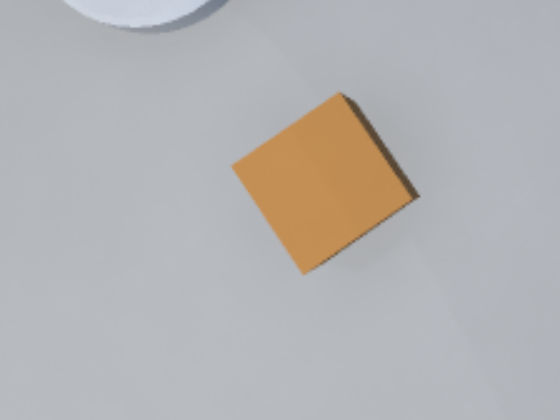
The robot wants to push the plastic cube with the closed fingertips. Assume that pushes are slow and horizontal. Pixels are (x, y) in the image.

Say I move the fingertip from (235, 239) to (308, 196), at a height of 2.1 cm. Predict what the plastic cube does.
It slides along with almost no turn.
